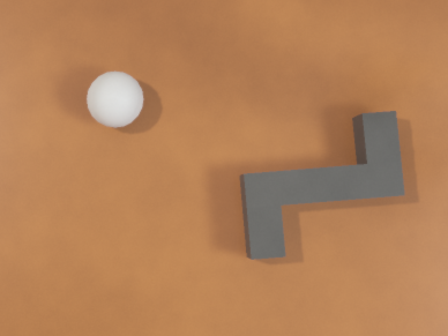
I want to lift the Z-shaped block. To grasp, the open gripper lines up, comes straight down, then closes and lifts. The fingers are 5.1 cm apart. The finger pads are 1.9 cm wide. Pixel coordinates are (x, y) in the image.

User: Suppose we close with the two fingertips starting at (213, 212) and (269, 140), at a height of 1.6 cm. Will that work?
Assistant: No
